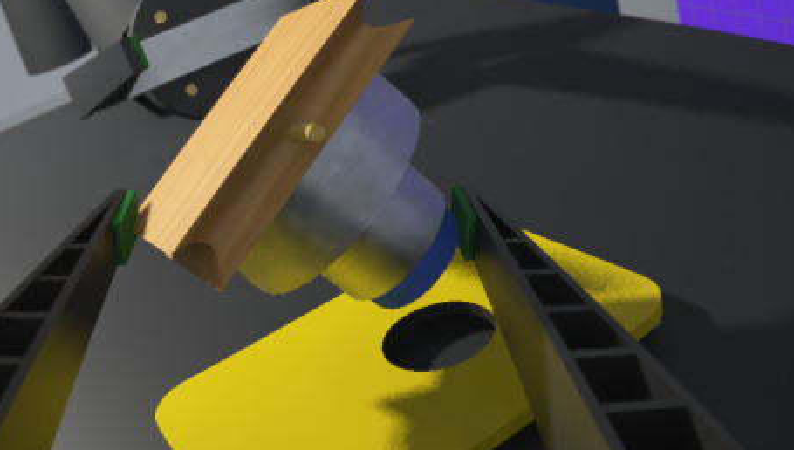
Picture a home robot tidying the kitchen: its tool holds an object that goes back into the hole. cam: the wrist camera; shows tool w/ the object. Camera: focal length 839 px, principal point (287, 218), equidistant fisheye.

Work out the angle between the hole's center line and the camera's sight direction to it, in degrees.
56.1°
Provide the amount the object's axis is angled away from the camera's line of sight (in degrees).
62.7°
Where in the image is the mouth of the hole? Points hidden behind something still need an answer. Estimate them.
(438, 334)
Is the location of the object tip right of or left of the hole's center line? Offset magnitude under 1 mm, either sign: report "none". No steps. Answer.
none
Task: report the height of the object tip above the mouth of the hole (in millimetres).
16 mm
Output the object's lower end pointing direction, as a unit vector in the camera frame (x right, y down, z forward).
[0.75, 0.58, 0.32]
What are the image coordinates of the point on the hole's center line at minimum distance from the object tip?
(420, 270)
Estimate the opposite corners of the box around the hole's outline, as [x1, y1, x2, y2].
[381, 301, 495, 371]
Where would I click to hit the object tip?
(417, 261)
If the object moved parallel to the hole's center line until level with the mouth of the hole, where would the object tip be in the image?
(435, 324)
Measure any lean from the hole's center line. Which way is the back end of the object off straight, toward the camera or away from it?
Toward the camera, by 3.5°.
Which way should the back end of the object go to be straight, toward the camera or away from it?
Away from the camera, by 3.5°.
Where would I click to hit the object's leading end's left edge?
(378, 297)
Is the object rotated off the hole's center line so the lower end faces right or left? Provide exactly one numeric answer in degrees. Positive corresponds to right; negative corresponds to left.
31.0
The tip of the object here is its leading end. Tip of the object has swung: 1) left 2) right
2
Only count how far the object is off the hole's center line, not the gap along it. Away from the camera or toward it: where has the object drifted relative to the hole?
Away from it
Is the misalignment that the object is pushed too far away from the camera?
Yes
